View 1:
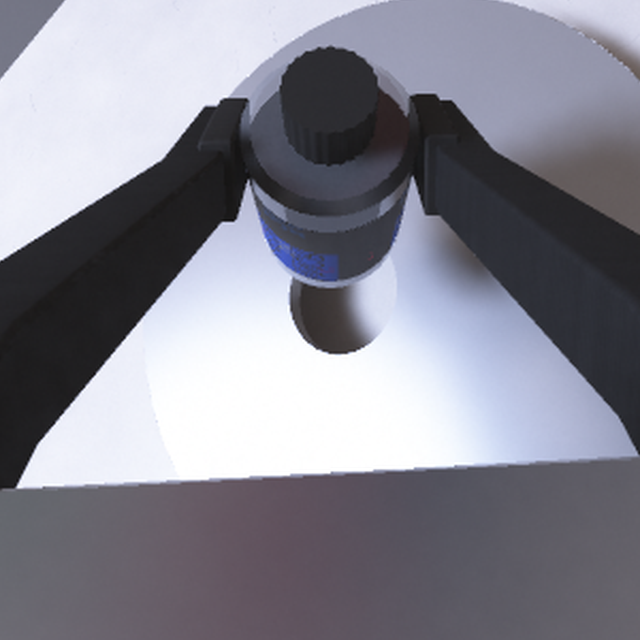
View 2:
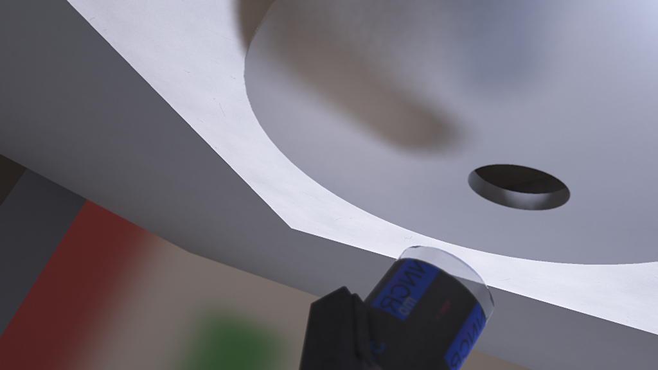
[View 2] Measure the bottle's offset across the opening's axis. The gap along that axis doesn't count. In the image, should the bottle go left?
No

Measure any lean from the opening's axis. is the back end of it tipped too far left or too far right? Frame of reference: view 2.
left

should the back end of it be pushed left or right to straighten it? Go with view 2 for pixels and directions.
right

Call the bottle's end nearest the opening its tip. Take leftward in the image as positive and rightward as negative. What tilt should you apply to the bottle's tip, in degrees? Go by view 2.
15°

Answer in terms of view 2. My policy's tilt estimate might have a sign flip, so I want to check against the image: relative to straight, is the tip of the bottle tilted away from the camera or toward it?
The tip is tilted away from the camera.

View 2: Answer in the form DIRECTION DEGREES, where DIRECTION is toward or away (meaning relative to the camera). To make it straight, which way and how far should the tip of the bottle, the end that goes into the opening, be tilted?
toward 18

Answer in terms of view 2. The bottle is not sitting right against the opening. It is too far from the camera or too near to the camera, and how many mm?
Too near to the camera, by 7 mm.
